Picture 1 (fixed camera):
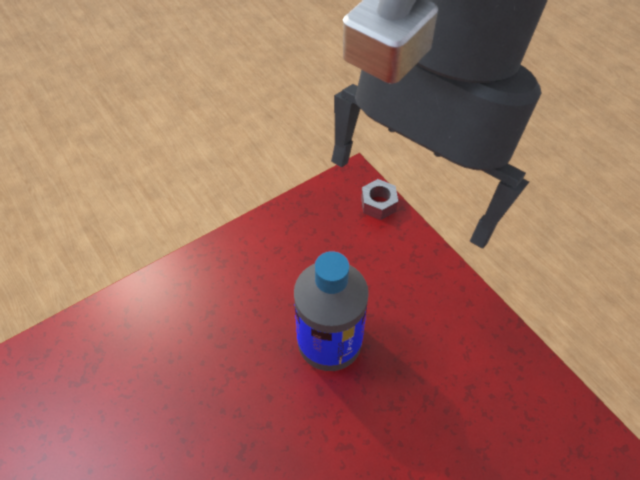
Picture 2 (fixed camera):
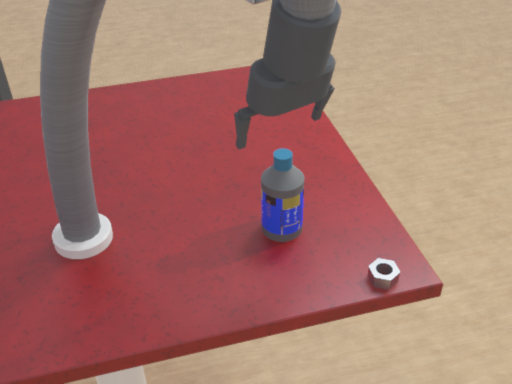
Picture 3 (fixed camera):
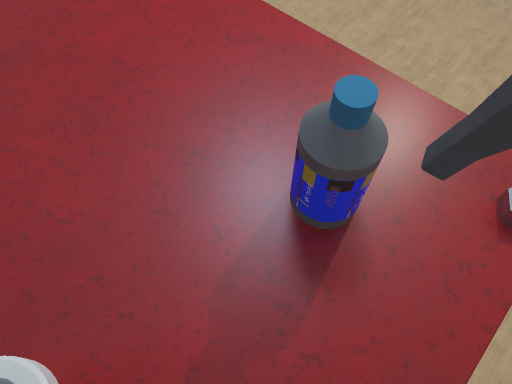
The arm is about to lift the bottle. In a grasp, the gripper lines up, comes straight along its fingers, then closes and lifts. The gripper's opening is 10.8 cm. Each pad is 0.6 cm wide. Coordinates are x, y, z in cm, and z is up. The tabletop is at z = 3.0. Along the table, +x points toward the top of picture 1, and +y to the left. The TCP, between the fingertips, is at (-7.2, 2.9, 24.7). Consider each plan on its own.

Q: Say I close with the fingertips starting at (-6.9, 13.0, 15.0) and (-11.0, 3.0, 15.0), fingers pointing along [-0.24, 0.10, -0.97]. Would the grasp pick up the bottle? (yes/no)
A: yes

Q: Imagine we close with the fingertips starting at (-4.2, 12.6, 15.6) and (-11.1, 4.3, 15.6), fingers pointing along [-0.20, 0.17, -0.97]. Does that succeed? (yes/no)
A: yes

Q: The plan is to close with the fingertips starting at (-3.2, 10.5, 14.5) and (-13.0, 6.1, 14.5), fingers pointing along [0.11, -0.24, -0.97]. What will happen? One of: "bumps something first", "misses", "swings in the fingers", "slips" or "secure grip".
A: secure grip

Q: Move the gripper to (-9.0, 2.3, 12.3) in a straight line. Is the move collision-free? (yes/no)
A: no
